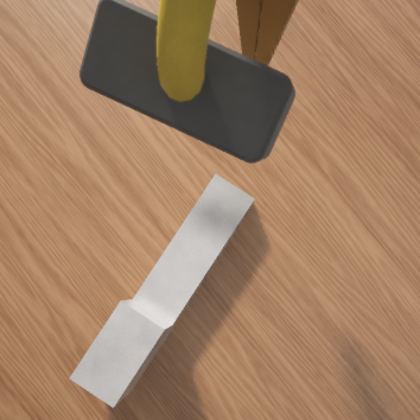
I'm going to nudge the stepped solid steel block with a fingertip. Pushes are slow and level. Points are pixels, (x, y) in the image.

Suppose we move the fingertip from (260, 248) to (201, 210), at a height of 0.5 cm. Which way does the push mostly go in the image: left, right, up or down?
left

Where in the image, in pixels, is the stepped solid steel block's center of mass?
(155, 307)

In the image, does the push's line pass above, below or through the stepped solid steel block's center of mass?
Above it

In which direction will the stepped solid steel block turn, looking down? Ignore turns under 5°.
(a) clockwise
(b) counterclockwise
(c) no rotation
b
